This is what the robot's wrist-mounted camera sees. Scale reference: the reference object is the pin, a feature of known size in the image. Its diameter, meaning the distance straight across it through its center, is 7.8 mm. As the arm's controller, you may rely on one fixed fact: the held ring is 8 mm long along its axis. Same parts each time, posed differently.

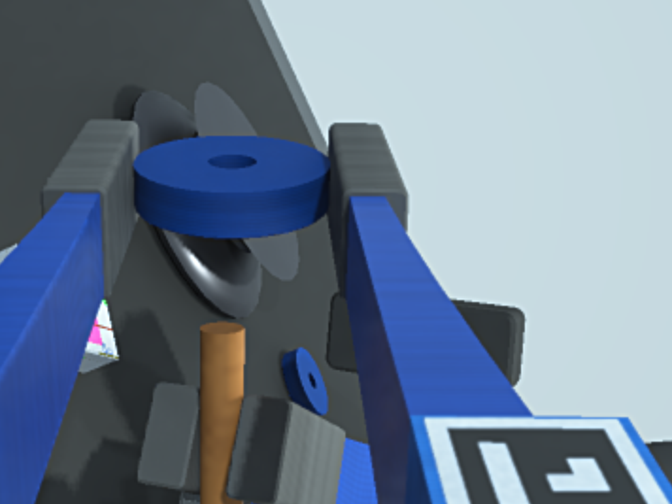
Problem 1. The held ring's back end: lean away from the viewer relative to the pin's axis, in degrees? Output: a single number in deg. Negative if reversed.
-11
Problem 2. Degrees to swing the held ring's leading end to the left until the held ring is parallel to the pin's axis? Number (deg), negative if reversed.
0
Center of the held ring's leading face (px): (232, 204)
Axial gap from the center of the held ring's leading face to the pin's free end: 0.0217 m

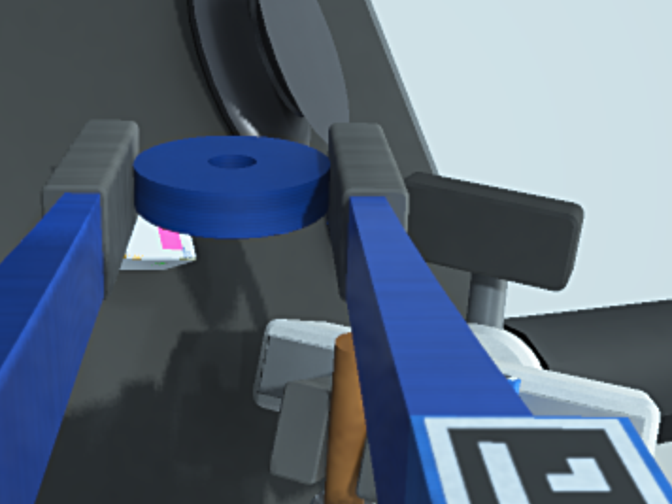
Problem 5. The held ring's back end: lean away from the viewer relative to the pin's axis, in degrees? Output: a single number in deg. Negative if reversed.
3
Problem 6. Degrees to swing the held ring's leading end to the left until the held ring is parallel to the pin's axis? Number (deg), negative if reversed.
2
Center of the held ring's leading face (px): (232, 204)
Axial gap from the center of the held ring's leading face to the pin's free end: 0.0256 m

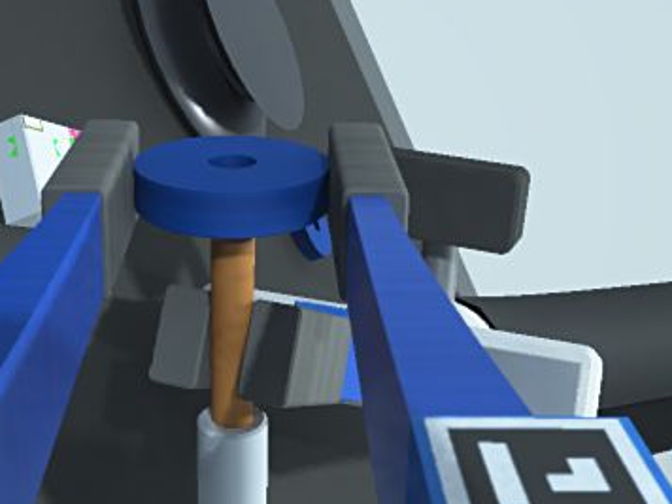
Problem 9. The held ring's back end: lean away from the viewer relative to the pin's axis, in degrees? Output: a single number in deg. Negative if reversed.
0
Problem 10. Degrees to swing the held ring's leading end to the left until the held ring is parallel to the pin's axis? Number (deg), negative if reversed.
0
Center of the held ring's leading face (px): (232, 204)
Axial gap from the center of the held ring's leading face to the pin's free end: 0.0057 m
